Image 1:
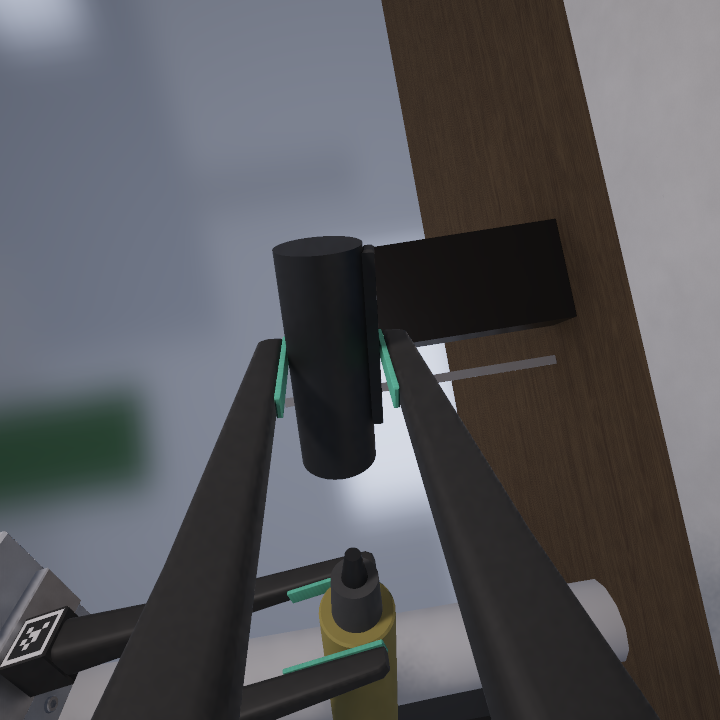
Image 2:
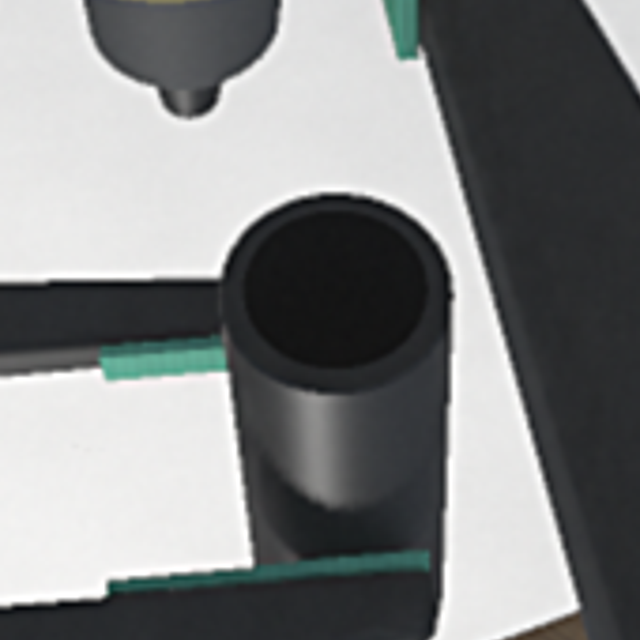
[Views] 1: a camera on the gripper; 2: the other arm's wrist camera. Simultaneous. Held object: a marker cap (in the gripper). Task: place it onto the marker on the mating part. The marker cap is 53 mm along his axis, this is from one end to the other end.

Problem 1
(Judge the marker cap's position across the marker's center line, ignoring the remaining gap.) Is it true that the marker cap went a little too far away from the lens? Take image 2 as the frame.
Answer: No
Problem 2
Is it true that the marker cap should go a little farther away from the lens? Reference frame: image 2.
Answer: Yes
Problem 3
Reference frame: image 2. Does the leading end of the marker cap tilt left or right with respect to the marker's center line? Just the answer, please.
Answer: left
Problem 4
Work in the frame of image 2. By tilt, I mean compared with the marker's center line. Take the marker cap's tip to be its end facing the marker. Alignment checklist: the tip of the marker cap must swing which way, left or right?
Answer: right
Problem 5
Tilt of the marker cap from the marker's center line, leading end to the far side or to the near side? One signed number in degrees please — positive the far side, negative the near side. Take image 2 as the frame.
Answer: 1
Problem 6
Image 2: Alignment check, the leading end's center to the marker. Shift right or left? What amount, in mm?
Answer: left, 10 mm
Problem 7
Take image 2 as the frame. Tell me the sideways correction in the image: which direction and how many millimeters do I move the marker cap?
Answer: Left, 10 mm
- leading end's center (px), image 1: [339, 455]
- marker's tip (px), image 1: [352, 554]
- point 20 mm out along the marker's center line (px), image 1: [348, 494]
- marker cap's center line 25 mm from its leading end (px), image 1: [330, 366]
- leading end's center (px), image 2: [335, 286]
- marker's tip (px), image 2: [190, 95]
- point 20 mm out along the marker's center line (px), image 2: [202, 258]
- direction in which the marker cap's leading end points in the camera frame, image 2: [-0.06, -0.72, -0.69]
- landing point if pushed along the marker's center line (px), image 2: [339, 99]
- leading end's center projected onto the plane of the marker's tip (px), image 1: [345, 523]
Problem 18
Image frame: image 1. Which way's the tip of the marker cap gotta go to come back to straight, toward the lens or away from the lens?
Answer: Away
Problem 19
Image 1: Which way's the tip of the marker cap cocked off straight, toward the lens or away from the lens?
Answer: Toward
